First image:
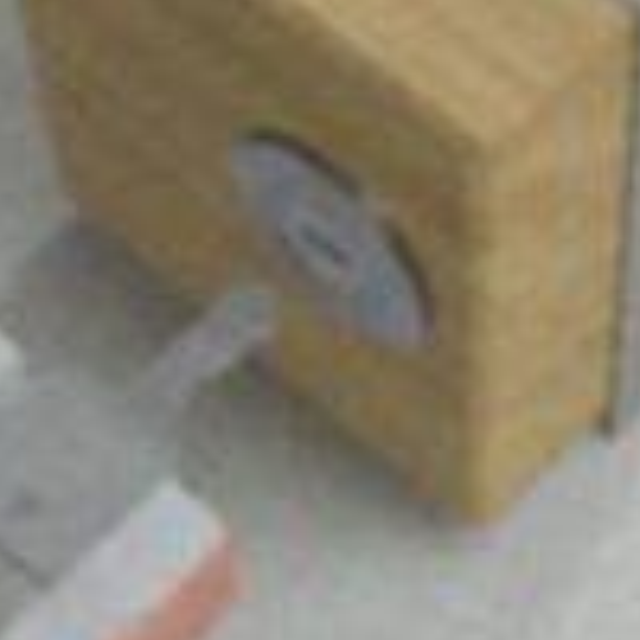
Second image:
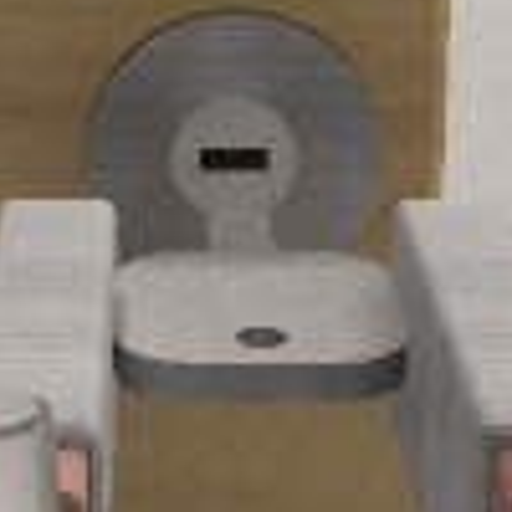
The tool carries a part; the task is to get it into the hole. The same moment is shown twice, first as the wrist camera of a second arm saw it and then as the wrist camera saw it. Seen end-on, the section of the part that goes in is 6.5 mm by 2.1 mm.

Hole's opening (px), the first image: [324, 246]
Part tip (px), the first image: [274, 292]
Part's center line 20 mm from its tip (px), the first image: [148, 407]
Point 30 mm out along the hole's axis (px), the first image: [136, 419]
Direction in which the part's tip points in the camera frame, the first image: [0.68, -0.65, 0.33]
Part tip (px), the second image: [237, 186]
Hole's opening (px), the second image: [234, 159]
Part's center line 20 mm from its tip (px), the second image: [248, 264]
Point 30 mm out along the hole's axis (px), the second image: [250, 273]
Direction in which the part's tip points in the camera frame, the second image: [0.00, -0.23, 0.97]
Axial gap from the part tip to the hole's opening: 8.2 mm
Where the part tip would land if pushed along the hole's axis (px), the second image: [233, 159]
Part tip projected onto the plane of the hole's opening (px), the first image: [324, 246]
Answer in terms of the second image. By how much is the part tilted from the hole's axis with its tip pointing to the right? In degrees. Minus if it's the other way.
0
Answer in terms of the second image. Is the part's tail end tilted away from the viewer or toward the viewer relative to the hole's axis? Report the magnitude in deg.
0 degrees
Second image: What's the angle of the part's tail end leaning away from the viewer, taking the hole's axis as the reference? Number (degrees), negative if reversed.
0
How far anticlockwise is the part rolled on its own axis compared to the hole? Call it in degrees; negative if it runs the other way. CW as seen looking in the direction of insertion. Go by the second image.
0
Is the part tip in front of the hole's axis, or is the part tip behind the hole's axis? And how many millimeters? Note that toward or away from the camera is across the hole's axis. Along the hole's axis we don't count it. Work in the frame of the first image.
0.0 mm
